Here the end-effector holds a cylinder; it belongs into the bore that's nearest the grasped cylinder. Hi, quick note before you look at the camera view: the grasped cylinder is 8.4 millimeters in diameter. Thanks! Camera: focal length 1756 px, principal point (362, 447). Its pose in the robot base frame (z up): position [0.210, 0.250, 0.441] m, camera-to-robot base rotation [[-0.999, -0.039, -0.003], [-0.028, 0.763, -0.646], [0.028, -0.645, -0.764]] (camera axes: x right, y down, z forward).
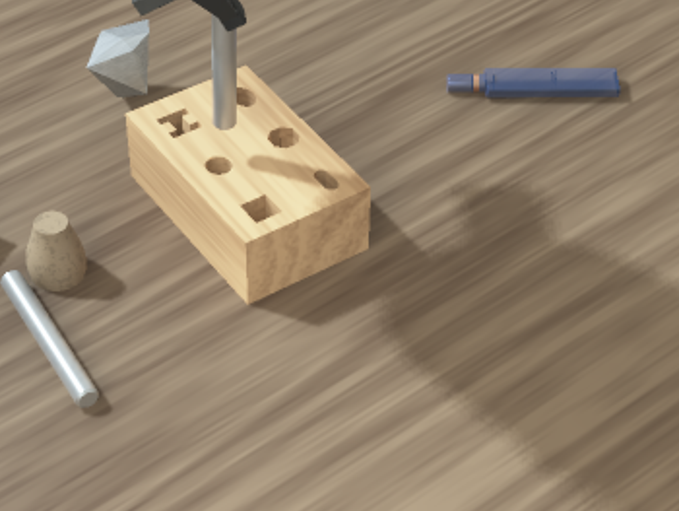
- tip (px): (224, 124)
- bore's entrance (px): (219, 164)
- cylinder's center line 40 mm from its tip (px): (224, 29)
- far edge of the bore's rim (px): (218, 156)
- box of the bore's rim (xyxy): [206, 156, 232, 173]
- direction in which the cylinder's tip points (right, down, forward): [-0.06, 0.64, 0.76]
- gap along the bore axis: 13.5 mm
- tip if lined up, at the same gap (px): (217, 135)
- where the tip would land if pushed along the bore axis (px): (225, 153)

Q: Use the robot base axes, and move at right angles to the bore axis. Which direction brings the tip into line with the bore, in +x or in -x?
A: +x

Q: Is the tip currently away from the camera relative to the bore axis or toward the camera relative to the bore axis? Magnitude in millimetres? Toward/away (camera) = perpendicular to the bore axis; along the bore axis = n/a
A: away, 5.9 mm

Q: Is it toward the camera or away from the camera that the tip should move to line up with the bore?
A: toward

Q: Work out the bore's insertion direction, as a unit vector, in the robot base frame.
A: [0.00, 0.00, -1.00]

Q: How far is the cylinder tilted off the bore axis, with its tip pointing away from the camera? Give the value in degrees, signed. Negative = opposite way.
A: 0

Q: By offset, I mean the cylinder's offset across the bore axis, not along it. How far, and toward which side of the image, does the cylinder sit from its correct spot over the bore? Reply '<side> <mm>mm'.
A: right 2.4mm

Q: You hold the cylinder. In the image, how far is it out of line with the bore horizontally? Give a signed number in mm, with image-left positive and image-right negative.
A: -2.4 mm
